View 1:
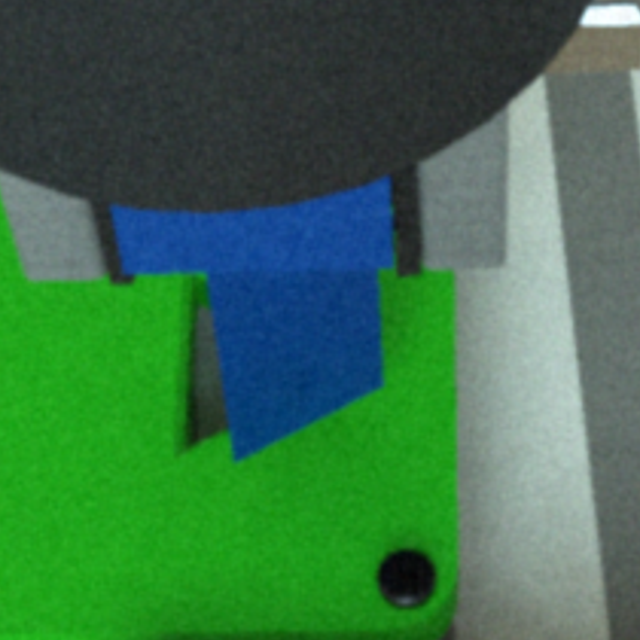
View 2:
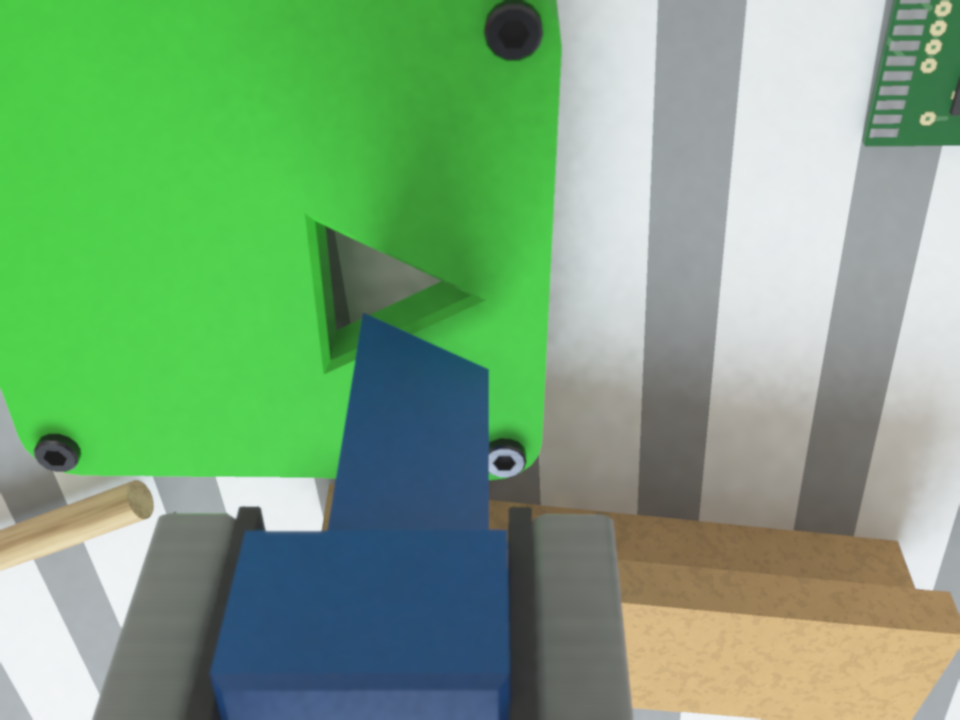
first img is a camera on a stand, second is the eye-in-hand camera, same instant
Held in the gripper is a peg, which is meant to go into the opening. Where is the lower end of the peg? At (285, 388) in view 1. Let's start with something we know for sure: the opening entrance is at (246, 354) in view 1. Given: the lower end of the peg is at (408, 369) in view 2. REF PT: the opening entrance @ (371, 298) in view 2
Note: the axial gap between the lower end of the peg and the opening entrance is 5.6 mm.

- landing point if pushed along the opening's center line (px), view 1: (288, 412)
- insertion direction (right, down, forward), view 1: [0.04, 0.53, 0.85]
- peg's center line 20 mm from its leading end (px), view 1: (274, 286)
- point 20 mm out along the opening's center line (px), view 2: (356, 398)
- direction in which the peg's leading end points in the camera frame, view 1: [0.03, 0.56, 0.83]
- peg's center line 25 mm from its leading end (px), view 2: (395, 502)
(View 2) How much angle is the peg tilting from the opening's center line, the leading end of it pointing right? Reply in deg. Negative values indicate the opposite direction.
0
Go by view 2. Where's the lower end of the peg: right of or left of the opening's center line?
right
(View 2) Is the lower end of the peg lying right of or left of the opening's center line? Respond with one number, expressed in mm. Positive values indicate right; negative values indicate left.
6
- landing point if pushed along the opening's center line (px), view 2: (411, 343)
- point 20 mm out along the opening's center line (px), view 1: (231, 259)
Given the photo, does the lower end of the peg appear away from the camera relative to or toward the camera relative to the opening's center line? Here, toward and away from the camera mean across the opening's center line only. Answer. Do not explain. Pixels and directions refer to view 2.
away
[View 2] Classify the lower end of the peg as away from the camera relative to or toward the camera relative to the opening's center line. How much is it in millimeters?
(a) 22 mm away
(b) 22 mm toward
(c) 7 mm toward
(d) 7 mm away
d
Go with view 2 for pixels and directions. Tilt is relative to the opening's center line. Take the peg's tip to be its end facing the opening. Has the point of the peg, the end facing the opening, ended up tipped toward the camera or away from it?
Away from it
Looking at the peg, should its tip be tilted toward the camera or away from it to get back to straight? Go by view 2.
toward
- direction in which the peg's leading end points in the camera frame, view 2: [0.01, -0.60, 0.80]
